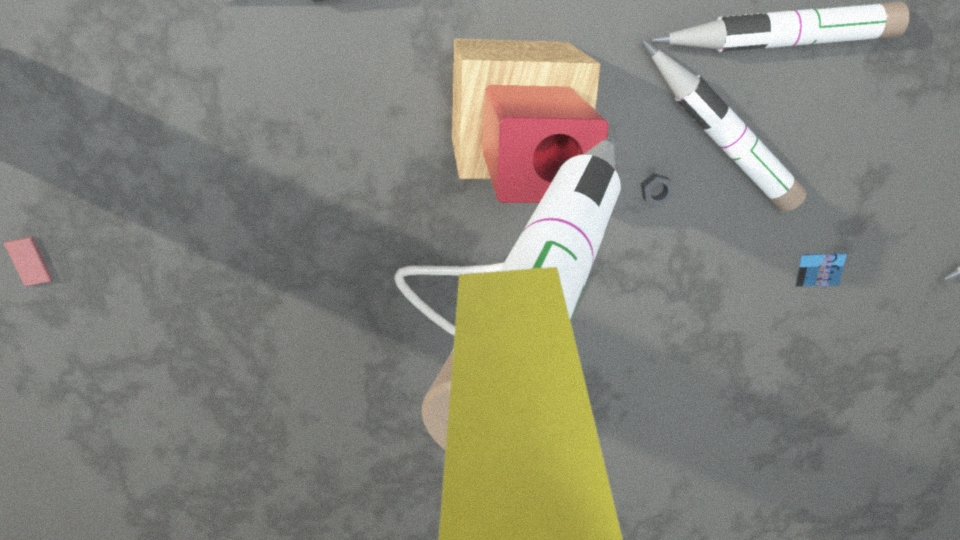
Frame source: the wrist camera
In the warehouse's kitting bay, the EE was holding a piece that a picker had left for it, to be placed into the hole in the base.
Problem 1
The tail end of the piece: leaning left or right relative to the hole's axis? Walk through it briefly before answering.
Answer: Leading end at (610, 138)
50 mm back along its center line: (578, 205)
If it were straight, that would be at (659, 188)
The difference has a component of 75.1 px left
At about 3.84 px/mm, that's 75.1 / 3.84 = 19.6 mm
Its tail end leans asin(19.6 / 50) = 23° that way, so its leading end points right
Answer: left
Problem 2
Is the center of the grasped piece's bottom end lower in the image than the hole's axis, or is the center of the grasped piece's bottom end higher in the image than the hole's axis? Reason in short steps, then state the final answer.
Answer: Leading end at (610, 138), hole at (558, 158)
Gap along the axis ≈ 39.1 mm
Pushed straight in, it lands at (584, 111)
Its miss has a component of 47.1 px up in the image
Scale that way ≈ 2.67 px/mm
Offset = 47.1 / 2.67 = 17.6 mm
Answer: higher
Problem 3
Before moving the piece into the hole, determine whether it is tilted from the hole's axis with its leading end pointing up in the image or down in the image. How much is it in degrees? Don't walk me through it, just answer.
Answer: up, 6 deg
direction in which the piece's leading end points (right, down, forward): [0.32, -0.49, 0.81]
